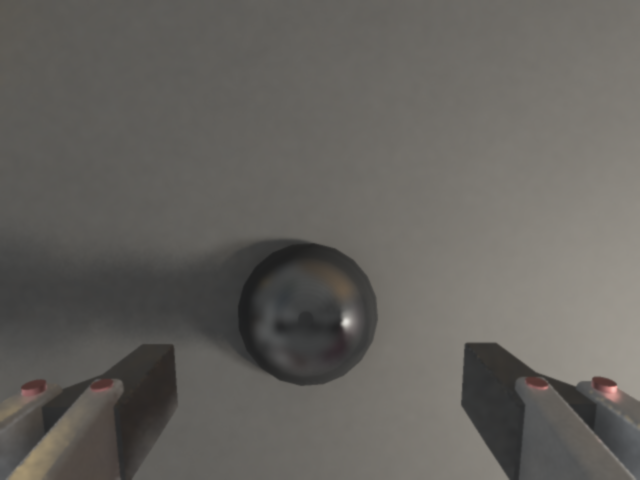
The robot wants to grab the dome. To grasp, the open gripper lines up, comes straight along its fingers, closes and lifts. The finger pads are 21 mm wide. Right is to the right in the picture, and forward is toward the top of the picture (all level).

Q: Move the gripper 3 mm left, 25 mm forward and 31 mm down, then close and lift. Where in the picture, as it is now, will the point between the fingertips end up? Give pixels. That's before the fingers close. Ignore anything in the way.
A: (311, 288)

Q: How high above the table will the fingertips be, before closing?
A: 22 mm

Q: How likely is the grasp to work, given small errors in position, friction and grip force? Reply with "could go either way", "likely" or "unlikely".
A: unlikely
